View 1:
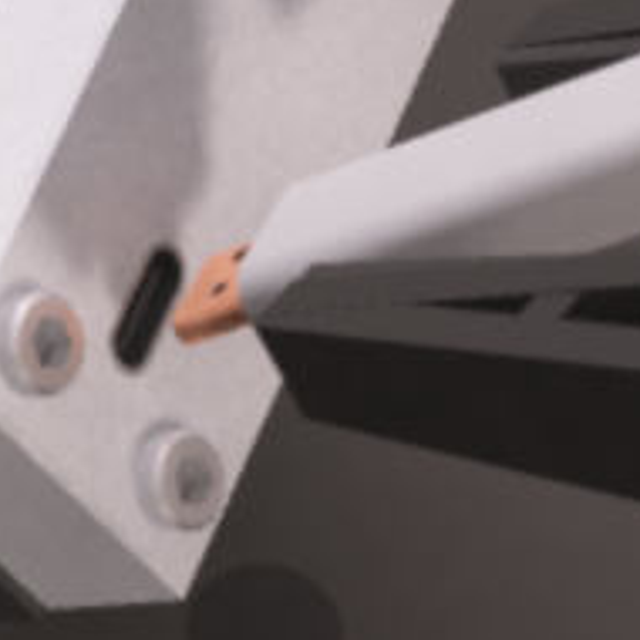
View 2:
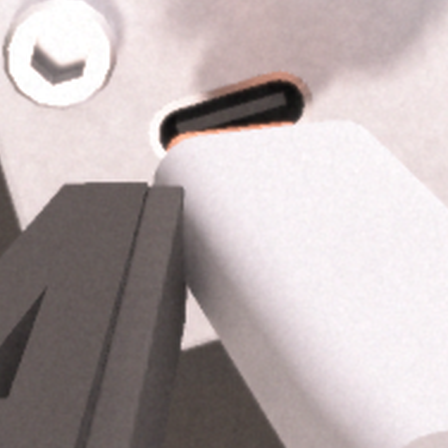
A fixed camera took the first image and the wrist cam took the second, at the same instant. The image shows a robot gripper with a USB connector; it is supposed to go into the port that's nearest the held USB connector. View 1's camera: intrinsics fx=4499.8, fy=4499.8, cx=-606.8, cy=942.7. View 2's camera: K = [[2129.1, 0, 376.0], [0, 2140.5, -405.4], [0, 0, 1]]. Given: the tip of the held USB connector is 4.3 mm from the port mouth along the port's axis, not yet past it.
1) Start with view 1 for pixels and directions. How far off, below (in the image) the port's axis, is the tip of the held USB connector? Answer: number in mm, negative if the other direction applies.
0.0

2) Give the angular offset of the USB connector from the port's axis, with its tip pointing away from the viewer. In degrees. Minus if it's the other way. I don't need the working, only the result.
-8

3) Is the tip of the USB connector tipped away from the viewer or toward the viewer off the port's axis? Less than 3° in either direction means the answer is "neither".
Toward

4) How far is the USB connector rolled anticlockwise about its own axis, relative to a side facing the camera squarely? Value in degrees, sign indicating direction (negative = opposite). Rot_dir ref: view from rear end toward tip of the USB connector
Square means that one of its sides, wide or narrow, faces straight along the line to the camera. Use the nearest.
26

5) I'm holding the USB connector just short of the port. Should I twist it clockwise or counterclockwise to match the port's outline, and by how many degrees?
Counterclockwise, 15 degrees.

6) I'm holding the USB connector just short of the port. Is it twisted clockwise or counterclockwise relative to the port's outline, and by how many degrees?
Clockwise, 15 degrees.

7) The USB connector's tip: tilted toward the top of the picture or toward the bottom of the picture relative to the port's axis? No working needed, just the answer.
Down

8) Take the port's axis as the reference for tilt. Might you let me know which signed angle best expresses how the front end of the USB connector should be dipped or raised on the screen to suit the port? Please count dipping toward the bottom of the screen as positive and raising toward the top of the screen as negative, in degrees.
-10°
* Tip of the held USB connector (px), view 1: (198, 301)
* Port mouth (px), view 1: (147, 308)
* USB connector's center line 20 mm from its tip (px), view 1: (459, 208)
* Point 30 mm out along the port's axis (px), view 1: (514, 256)
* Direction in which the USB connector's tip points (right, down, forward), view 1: [-0.67, 0.18, 0.72]
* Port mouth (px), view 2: (231, 118)
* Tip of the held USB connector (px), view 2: (235, 147)
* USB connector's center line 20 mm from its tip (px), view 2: (334, 271)
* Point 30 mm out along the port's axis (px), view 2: (251, 358)
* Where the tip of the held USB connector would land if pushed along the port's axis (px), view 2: (232, 120)
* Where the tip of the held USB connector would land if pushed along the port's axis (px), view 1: (149, 308)
